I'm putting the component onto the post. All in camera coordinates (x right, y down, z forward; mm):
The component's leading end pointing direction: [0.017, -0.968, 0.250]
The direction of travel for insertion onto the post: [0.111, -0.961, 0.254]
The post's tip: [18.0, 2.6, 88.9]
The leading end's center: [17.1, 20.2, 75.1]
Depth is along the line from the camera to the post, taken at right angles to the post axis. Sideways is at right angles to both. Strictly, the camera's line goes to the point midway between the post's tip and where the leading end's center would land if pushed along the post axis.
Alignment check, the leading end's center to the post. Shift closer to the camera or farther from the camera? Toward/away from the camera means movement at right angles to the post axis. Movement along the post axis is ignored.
Farther
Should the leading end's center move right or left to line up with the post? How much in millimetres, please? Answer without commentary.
Left, 3.1 mm
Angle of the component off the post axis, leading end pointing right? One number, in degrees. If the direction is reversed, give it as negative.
-5
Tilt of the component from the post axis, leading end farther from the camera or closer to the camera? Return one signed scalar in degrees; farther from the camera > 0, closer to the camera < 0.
-1
